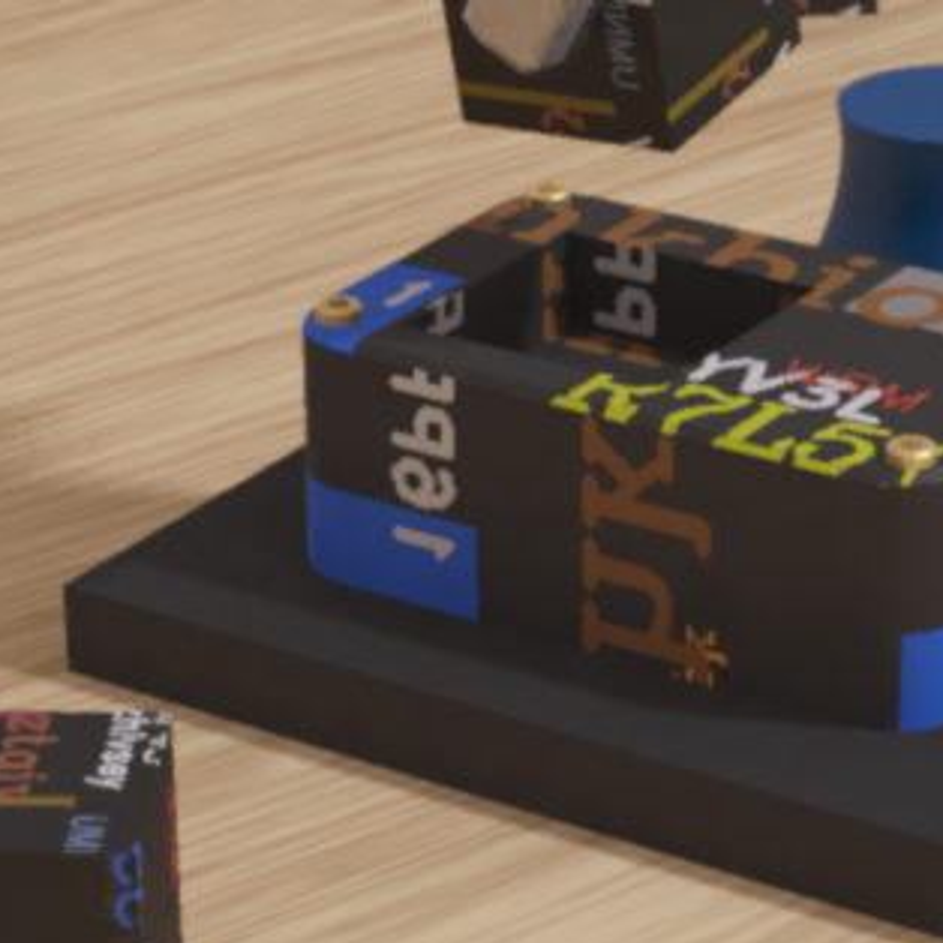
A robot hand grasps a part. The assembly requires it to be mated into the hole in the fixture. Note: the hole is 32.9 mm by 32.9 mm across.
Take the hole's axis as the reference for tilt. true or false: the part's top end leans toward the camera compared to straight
true
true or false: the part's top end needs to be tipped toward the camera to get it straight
false
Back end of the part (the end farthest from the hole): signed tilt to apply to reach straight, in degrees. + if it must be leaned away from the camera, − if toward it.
6°
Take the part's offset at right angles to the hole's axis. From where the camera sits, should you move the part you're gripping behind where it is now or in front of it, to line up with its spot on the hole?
In front
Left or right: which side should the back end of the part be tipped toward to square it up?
Right
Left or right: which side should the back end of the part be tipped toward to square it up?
Right
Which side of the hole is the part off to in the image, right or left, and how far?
Right, 2 mm
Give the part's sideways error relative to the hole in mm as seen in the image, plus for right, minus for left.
+2 mm
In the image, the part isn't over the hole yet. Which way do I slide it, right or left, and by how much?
Left, 2 mm
